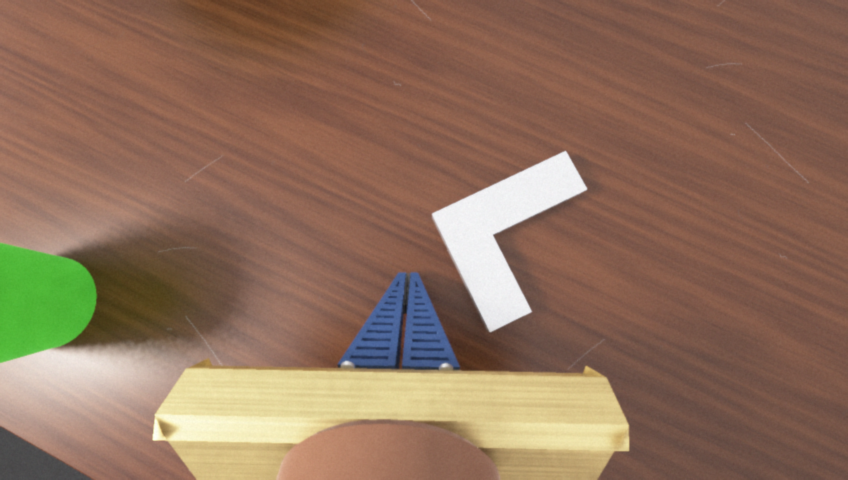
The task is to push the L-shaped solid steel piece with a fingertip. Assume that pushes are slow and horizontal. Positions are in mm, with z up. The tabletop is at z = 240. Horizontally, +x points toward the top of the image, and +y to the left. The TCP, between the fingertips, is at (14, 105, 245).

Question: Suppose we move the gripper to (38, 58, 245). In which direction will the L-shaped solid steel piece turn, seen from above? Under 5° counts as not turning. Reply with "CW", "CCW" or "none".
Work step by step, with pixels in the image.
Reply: The push goes from (408, 277) to (497, 234).
In the image, it goes mostly right.
The center of mass is at (501, 231).
The push's line passes through the center of mass.
Pushing right, through the center of mass, slides it with almost no turn.
Answer: none

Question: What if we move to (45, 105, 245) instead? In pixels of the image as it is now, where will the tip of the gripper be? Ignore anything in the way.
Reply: (408, 221)

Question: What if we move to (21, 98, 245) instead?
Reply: (421, 265)

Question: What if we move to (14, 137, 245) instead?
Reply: (348, 277)
